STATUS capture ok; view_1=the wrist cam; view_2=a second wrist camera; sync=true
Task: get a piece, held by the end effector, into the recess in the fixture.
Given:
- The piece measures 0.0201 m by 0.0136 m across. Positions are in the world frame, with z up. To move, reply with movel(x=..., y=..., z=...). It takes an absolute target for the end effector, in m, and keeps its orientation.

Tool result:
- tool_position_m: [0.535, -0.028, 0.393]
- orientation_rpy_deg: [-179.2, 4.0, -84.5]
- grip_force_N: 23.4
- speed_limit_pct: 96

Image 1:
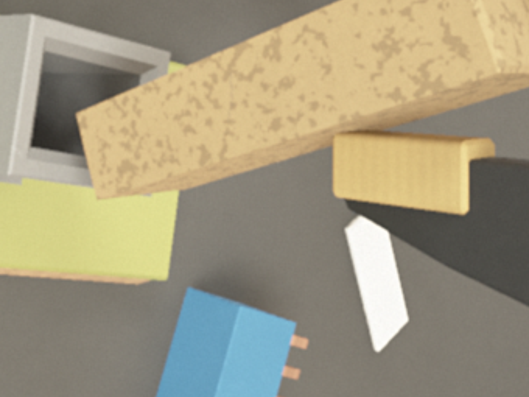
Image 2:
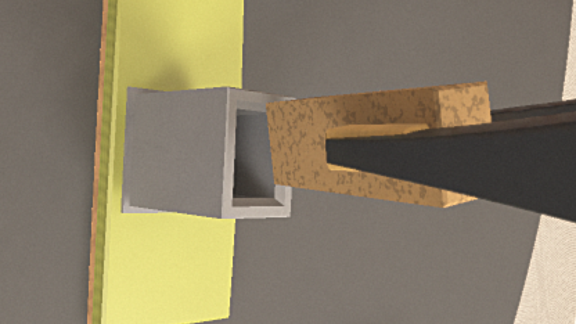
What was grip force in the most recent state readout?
23.4 N
